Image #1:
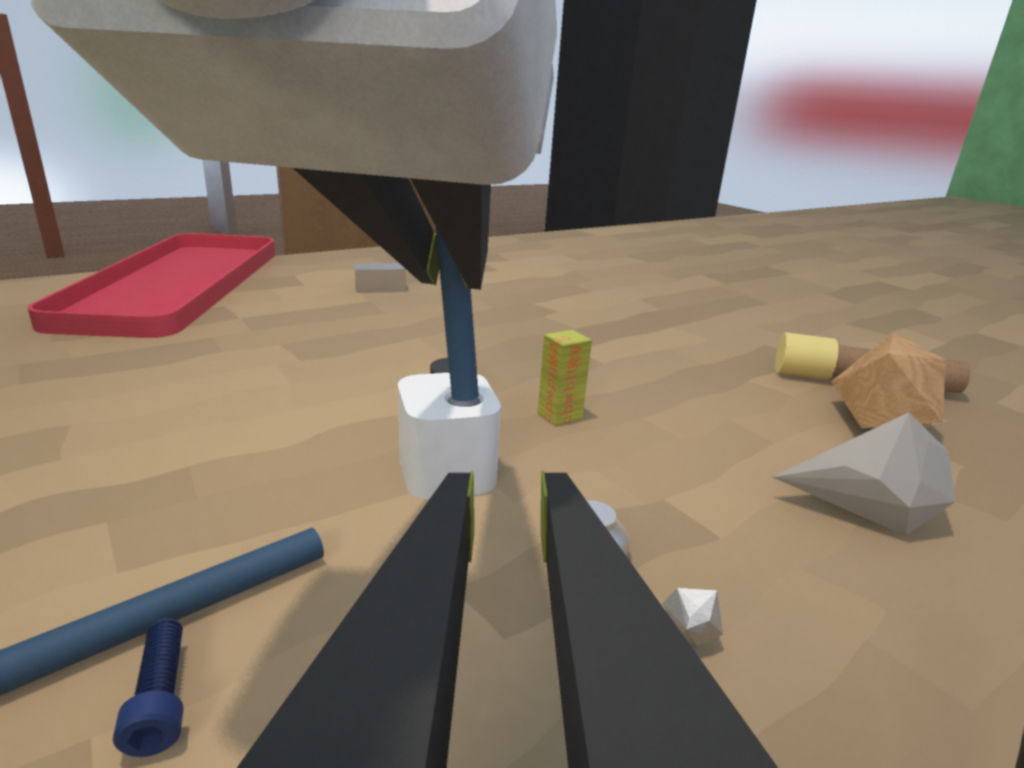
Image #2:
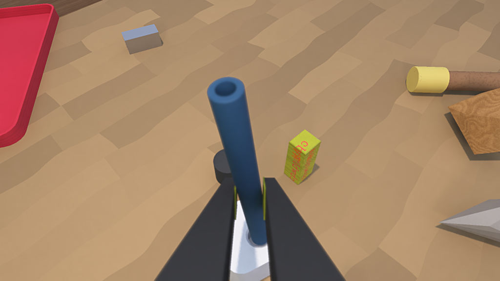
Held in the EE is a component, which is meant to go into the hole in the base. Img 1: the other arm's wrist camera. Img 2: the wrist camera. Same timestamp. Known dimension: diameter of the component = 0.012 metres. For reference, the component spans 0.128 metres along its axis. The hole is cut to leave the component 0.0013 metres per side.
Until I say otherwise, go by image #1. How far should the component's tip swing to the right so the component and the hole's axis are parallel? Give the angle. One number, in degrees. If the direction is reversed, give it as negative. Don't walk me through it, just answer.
-6.2

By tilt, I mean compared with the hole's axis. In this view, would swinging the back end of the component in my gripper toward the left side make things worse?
Yes

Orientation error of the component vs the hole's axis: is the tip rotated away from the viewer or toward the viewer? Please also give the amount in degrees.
1.7° toward

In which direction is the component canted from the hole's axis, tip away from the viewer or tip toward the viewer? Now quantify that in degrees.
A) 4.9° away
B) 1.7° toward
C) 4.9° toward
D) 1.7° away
B

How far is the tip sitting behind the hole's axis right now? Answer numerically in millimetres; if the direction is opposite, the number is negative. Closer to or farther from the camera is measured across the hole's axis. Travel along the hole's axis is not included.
-1.5

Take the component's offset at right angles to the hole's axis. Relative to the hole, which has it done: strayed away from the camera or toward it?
toward
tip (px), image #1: (465, 395)
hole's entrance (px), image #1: (464, 398)
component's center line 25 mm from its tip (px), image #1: (460, 341)
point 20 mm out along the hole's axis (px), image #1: (465, 356)
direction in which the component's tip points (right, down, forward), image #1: [0.05, 0.91, 0.41]
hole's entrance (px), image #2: (258, 234)
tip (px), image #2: (260, 235)
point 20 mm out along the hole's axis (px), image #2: (259, 222)
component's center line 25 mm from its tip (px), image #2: (256, 220)
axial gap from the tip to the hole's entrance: 2.0 mm
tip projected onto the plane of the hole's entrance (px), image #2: (260, 237)
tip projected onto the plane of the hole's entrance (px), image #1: (465, 399)

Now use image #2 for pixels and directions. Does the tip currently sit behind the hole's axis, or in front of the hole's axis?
in front
